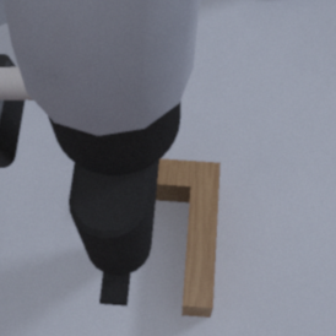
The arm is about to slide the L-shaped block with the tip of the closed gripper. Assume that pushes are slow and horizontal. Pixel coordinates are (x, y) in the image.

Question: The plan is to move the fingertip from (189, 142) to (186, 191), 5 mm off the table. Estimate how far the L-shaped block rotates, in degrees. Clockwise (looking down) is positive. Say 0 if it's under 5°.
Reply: 0
